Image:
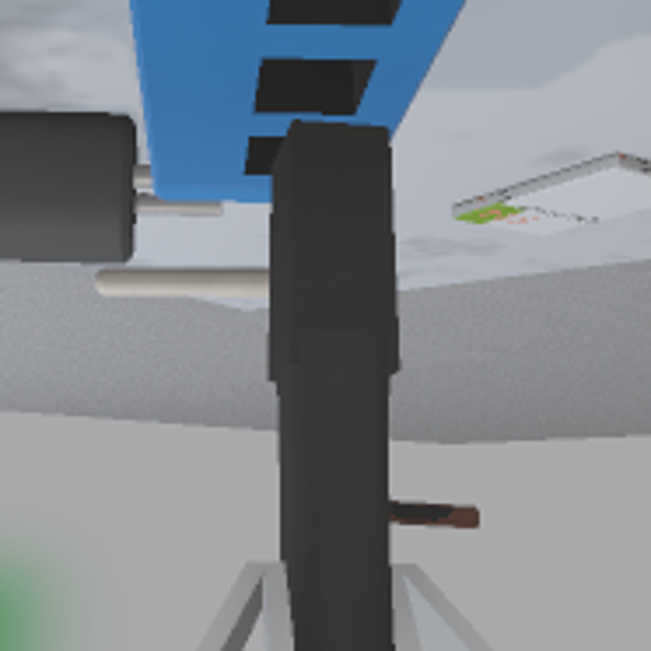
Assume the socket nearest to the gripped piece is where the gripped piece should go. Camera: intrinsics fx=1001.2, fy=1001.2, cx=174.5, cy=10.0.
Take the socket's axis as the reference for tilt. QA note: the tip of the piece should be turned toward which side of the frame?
Left
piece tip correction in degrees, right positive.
-2
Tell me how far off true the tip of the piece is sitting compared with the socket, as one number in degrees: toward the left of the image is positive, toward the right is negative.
-2°
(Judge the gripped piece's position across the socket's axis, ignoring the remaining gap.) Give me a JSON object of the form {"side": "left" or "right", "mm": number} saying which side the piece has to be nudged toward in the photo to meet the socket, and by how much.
{"side": "left", "mm": 1.6}
